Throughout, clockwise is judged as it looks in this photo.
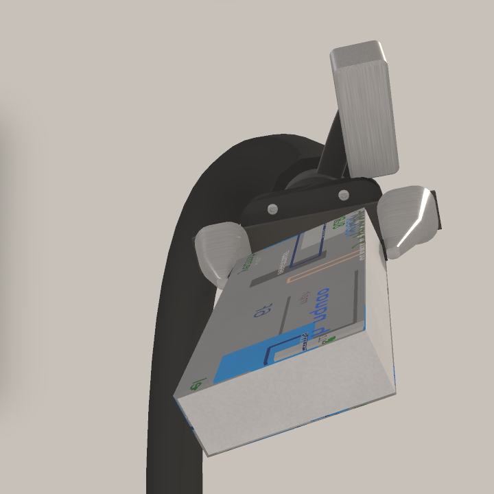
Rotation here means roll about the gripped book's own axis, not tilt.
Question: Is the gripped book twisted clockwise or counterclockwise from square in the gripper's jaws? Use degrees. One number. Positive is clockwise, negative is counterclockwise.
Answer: -13
